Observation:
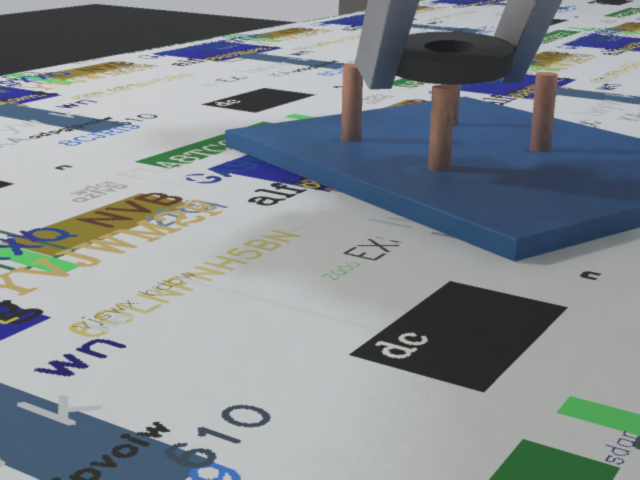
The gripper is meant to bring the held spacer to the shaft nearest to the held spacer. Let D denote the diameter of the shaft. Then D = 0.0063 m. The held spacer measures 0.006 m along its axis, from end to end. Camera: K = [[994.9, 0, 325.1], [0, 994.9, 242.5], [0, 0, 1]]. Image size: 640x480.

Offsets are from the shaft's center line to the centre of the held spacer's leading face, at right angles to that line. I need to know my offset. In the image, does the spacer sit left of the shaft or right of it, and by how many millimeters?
Right of it, 1 mm

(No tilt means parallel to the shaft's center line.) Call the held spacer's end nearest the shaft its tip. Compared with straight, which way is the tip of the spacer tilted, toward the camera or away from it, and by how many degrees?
Away from the camera, 6°

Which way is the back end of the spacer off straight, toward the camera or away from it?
Toward the camera, by 6°.
